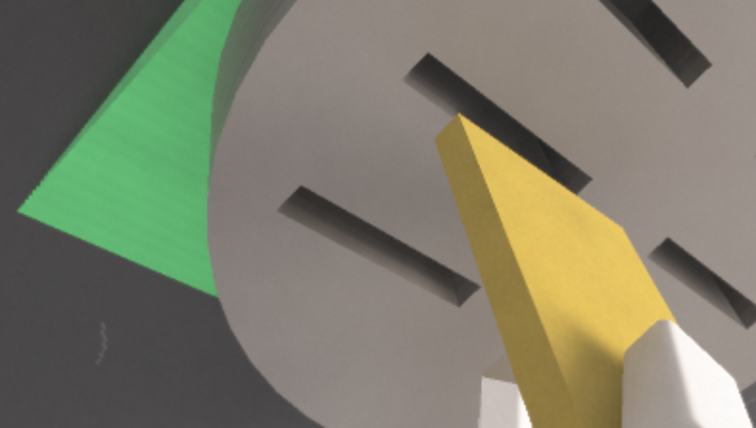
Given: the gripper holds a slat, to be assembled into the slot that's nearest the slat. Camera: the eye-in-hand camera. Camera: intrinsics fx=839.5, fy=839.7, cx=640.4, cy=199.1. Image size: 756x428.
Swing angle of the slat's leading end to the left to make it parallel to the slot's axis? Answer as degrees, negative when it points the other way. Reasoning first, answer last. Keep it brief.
Leading end at (535, 186)
30 mm back along its center line: (590, 302)
If it were straight, that would be at (590, 302)
The difference has a component of 0.0 px to the left
At about 6.98 px/mm, that's 0.0 / 6.98 = 0.0 mm
Its tail end leans asin(0.0 / 30) = 0° that way
Answer: 0

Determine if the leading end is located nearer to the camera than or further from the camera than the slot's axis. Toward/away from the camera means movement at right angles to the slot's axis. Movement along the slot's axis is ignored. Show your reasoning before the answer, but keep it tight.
Leading end at (535, 186), slot at (505, 133)
Gap along the axis ≈ 9.4 mm
Pushed straight in, it lands at (522, 157)
Its miss has a component of 28.2 px further from the camera
Scale that way ≈ 4.69 px/mm
Offset = 28.2 / 4.69 = 6.0 mm
Answer: Further

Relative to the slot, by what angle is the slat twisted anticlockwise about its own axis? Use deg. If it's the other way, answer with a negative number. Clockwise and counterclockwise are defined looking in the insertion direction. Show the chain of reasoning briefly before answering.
Across its leading end, its midline runs from (524, 198) to (547, 175)
Matched to the slot, that would run from (524, 197) to (547, 175)
So it's rolled about 1° anticlockwise
Answer: 1

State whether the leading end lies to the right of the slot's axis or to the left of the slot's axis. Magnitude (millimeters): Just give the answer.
0.9 mm right
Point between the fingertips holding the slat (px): (640, 406)
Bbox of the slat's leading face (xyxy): [433, 112, 621, 247]
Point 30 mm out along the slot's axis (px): (553, 237)
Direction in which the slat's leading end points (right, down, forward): [-0.36, -0.57, 0.74]
